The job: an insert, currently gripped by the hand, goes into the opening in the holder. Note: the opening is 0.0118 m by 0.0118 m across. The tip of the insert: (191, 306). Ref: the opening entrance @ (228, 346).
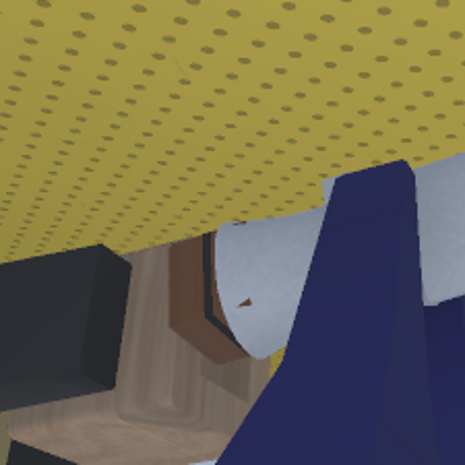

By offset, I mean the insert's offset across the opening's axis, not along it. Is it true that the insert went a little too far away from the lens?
No

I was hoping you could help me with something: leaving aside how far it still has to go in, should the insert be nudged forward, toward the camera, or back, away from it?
back

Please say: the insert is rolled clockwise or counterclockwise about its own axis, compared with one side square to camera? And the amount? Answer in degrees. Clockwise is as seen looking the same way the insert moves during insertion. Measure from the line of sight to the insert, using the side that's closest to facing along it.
Clockwise, 34°

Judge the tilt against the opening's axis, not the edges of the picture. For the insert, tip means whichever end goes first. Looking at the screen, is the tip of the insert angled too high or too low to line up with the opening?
Too low

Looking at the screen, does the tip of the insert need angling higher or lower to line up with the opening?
Higher

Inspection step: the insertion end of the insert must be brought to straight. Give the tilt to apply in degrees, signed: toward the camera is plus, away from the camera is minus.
-7°

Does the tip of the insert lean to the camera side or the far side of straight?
It leans to the camera side, by 7°.

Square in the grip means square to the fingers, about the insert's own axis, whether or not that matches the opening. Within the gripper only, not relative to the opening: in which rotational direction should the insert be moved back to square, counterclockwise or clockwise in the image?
Clockwise

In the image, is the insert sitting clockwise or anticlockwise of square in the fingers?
anticlockwise

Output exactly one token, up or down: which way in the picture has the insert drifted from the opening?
up
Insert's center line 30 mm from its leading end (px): (434, 229)
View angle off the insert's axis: 66°
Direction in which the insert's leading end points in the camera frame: [-0.94, 0.31, 0.15]
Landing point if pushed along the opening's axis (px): (164, 312)
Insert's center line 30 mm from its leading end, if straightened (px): (433, 252)
